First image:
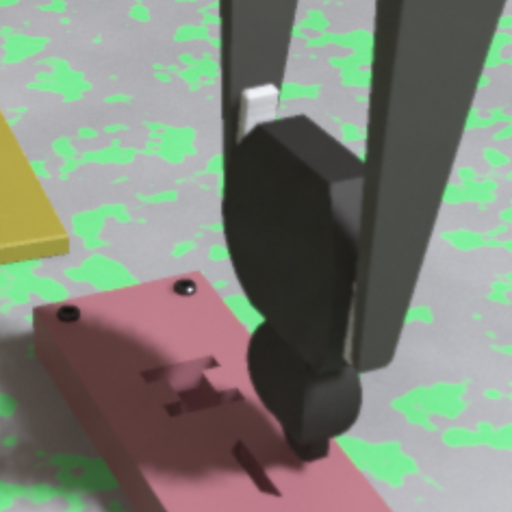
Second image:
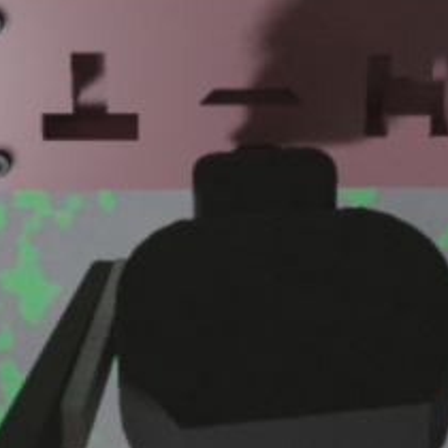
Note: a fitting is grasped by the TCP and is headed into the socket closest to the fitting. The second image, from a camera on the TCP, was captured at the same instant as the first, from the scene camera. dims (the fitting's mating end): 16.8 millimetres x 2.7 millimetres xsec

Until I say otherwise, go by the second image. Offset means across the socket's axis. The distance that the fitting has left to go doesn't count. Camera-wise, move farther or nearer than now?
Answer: Nearer
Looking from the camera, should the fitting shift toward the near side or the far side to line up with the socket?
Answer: Near side
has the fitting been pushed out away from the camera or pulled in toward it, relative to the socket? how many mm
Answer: pushed out away from the camera, 9.1 mm
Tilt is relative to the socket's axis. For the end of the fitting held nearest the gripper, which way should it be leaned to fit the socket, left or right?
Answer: left
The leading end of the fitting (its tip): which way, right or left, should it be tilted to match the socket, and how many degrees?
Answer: Right, 5°
